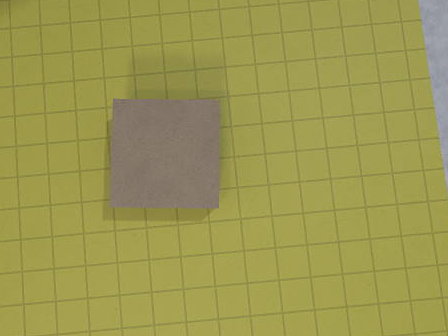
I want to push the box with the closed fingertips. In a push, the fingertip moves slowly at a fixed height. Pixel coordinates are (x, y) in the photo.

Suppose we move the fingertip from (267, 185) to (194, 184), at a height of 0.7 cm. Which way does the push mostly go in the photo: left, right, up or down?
left

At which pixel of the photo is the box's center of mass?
(167, 155)

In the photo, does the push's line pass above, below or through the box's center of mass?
Below it

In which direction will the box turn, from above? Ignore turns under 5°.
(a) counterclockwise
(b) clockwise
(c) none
b
